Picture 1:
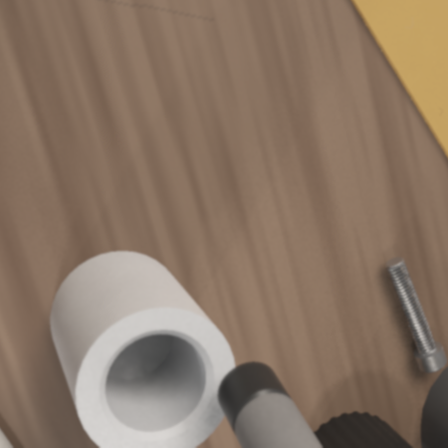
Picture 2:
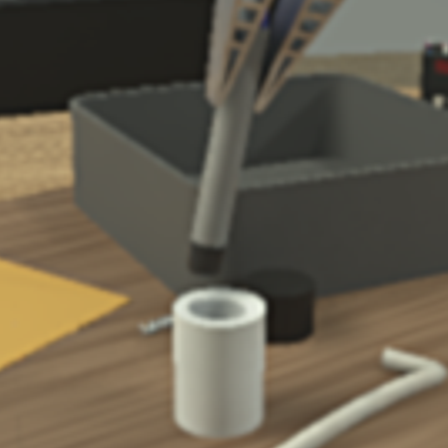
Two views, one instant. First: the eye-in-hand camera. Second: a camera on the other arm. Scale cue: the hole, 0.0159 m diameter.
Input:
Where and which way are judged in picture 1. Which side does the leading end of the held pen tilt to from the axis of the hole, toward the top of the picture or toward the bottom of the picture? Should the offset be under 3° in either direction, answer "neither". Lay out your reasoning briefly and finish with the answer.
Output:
Leading end at (245,385)
10 mm back along its center line: (267,424)
If it were straight, that would be at (266,412)
The difference has a component of 13.2 px toward the bottom of the picture
At about 6.58 px/mm, that's 13.2 / 6.58 = 2.0 mm
Its rear end leans asin(2.0 / 10) = 12° that way, so its leading end points toward the top of the picture
Answer: up
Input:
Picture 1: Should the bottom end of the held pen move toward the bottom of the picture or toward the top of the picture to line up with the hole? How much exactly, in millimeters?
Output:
down, 0.6 mm
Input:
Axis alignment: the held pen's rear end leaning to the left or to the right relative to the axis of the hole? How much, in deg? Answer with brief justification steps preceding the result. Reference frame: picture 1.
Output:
Leading end at (245,385)
10 mm back along its center line: (267,424)
If it were straight, that would be at (266,412)
The difference has a component of 1.6 px to the right
At about 6.71 px/mm, that's 1.6 / 6.71 = 0.2 mm
Its rear end leans asin(0.2 / 10) = 1° that way, so its leading end points to the left
Answer: right, 1°
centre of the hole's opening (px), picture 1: (158,385)
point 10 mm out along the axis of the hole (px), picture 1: (173,412)
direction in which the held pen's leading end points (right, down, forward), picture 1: [-0.35, -0.35, 0.87]
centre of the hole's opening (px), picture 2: (219,307)
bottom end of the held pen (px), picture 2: (202,272)
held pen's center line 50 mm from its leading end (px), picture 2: (236,99)
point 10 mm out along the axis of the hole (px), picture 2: (219,273)
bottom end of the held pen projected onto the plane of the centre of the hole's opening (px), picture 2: (202,290)
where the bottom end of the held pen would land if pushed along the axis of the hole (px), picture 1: (234,371)
